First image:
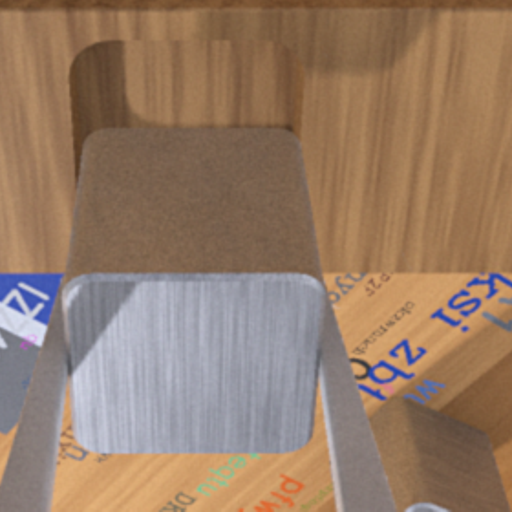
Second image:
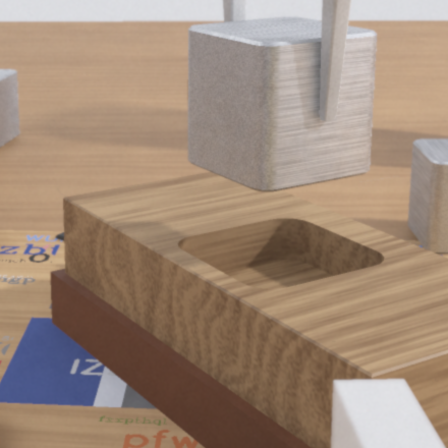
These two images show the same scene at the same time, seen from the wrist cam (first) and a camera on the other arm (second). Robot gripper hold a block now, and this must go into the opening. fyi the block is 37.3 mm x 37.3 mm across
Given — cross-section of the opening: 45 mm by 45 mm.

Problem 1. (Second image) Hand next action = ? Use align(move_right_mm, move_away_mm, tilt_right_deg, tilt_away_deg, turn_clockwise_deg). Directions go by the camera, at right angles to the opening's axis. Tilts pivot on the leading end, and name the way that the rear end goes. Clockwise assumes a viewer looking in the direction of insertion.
align(1.2, -0.2, 0, 0, 0)
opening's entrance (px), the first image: [186, 139]
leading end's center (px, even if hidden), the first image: [191, 212]
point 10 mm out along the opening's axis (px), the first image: [186, 169]
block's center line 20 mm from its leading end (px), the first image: [192, 290]
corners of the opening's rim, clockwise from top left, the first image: [66, 40], [307, 40], [294, 228], [78, 228]
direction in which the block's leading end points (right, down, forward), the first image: [0.00, -0.52, 0.86]
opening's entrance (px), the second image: [279, 250]
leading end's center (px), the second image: [276, 166]
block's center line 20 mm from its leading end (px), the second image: [279, 94]
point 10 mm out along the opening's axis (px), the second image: [280, 215]
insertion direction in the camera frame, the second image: [0.01, 0.96, 0.28]
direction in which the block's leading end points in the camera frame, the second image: [0.01, 0.96, 0.28]
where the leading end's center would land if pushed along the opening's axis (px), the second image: [274, 249]
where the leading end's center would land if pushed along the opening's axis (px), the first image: [191, 135]

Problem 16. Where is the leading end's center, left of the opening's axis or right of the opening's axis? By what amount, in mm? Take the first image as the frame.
0.9 mm right

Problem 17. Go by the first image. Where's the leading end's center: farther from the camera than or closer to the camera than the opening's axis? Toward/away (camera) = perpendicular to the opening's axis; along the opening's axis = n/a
closer
